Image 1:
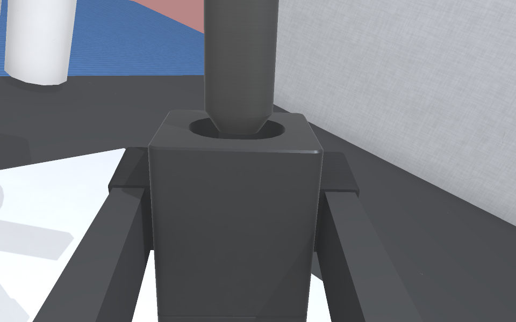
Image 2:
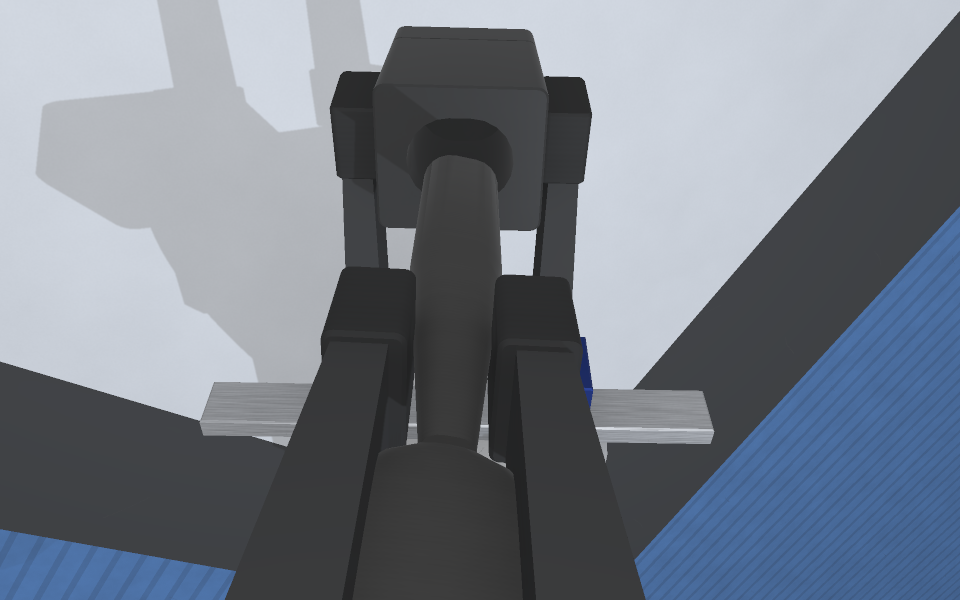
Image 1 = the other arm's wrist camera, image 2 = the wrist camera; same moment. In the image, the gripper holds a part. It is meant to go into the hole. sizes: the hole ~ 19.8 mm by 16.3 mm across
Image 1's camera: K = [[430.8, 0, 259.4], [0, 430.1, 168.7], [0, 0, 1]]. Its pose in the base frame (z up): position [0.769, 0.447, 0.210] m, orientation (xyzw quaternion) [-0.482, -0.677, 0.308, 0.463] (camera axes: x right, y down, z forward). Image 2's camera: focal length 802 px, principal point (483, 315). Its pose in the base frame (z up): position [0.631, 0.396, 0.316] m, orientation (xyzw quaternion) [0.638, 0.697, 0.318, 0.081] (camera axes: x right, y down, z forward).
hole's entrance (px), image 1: (237, 127)
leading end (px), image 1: (238, 130)
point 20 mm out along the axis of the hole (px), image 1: (239, 24)
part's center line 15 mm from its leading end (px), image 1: (240, 52)
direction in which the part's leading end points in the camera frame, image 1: [-0.04, 0.93, 0.36]
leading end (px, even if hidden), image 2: (461, 175)
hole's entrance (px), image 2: (460, 161)
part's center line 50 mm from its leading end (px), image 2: (454, 313)
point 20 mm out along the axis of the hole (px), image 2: (457, 205)
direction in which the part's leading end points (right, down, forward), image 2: [-0.01, -0.52, 0.86]
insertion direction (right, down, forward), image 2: [0.00, -0.52, 0.85]
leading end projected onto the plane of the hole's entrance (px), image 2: (461, 174)
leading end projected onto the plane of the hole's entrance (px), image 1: (238, 130)
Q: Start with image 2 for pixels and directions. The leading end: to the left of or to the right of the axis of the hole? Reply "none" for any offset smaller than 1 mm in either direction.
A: none
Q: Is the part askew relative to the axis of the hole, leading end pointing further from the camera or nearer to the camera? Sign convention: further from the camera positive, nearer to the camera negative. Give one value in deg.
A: 0
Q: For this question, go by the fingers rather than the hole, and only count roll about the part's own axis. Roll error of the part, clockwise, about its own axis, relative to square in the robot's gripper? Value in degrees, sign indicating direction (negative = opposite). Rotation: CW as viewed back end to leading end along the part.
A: 9
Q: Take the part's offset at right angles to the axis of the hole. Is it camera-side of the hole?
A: No.
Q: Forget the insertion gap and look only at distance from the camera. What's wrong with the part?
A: Too far from the camera.
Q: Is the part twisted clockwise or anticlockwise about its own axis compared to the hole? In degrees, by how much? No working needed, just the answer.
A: clockwise, 11°
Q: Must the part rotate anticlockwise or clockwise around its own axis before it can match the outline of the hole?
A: anticlockwise
